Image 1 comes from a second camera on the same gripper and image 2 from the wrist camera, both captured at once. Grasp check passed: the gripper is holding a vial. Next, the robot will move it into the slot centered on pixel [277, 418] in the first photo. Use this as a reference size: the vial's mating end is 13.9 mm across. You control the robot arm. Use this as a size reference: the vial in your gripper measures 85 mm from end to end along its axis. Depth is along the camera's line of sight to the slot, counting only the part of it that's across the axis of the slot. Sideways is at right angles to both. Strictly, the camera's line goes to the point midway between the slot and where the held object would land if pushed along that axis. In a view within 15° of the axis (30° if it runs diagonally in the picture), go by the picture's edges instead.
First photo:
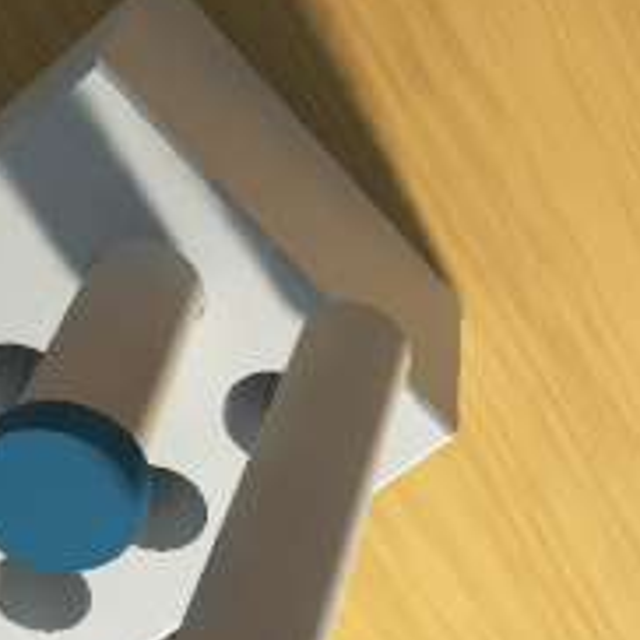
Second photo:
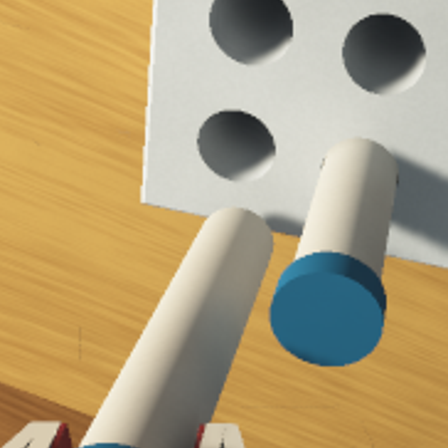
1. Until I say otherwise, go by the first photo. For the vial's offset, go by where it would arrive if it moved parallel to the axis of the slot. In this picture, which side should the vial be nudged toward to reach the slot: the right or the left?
It should be nudged toward the left.
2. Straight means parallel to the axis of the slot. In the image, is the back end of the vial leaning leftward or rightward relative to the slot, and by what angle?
Leftward, 5°
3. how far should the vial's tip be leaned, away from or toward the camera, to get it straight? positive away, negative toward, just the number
+6°
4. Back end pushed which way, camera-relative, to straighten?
Toward the camera.
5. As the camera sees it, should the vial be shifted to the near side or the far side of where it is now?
the far side
